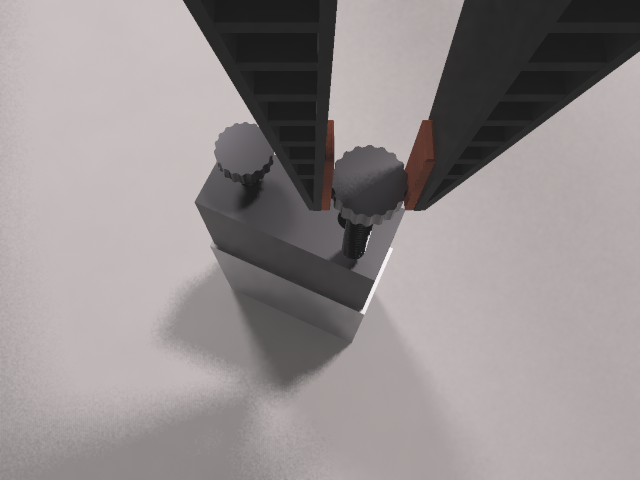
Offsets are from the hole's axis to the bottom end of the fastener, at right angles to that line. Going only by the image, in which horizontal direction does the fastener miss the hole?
Rightward
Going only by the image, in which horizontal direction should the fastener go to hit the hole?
Leftward
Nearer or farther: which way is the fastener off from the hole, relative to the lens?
Nearer
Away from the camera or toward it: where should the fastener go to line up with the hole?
Away from it
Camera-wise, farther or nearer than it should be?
Nearer
